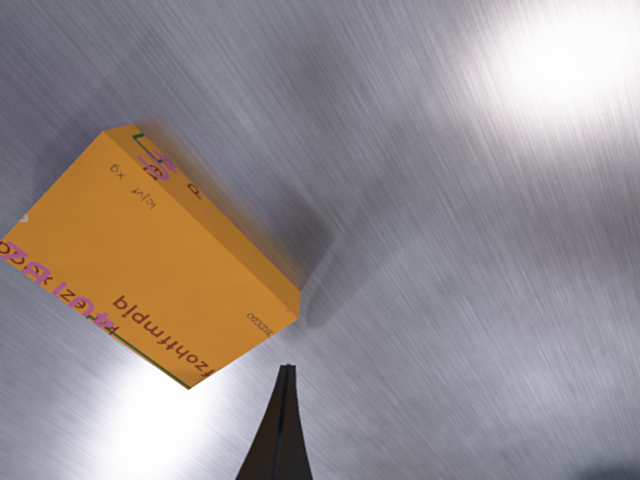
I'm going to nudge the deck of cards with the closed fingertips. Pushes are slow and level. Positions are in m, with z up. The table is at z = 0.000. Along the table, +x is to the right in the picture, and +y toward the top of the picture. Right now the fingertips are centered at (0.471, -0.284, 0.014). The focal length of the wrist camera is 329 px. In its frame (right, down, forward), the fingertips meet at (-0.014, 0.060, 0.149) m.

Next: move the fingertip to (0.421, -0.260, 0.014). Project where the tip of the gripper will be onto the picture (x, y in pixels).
(167, 331)

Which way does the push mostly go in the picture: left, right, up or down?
left

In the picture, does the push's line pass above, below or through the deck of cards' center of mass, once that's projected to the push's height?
Below it

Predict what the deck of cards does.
It slides, and turns clockwise by about 20° (seen from above).
